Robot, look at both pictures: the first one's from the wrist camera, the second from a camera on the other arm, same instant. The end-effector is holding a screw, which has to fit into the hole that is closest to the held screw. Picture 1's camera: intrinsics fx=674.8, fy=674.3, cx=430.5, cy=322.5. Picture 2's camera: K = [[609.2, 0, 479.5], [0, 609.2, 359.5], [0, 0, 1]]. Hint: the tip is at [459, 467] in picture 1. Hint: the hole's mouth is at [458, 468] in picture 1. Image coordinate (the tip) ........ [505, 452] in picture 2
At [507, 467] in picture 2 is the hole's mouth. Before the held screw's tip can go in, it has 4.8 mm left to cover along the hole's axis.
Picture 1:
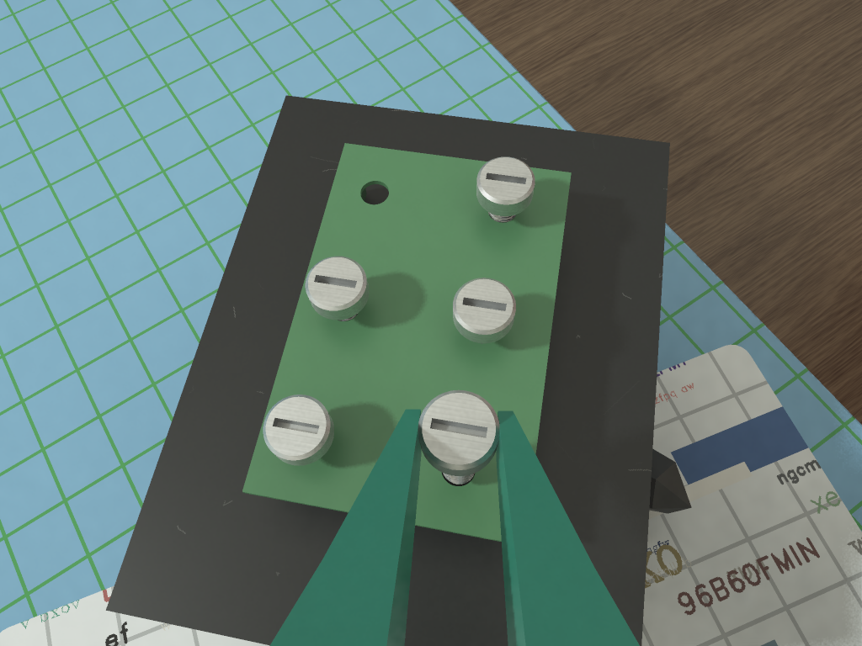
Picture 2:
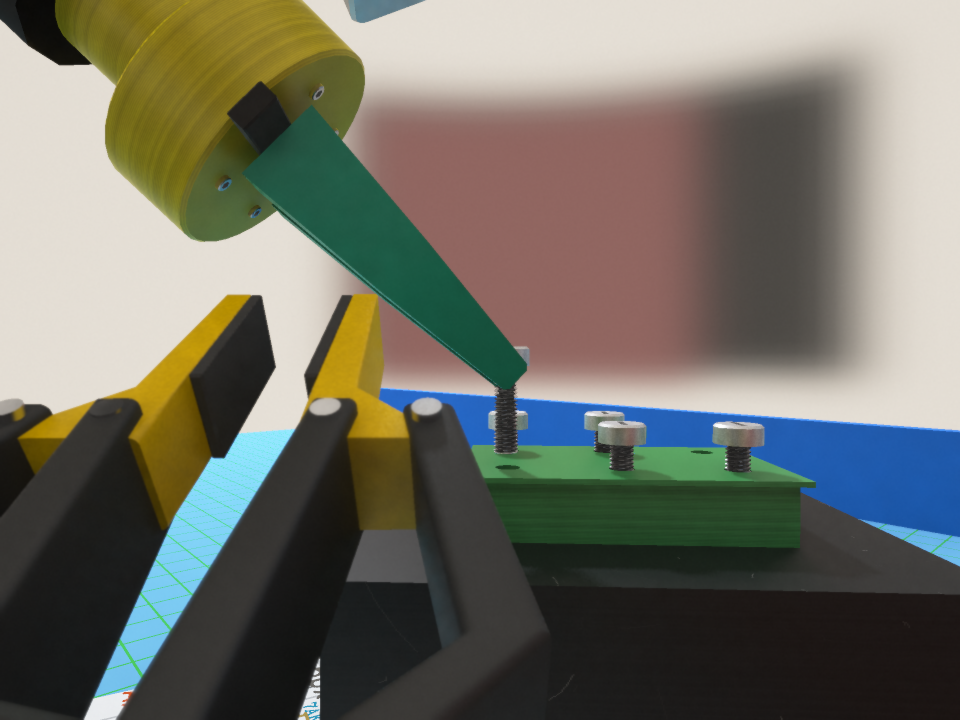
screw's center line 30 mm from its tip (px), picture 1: [458, 434]
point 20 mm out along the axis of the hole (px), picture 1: [458, 449]
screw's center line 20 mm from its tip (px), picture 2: [505, 391]
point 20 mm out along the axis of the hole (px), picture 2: [507, 406]
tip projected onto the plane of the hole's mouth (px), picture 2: [505, 467]
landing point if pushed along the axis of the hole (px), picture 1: [458, 471]
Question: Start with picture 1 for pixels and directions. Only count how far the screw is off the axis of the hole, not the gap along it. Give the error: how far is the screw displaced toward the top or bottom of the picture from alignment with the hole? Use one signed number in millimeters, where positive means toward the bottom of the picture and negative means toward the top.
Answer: +0.7 mm
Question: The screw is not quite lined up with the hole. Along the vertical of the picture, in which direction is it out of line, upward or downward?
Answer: Downward
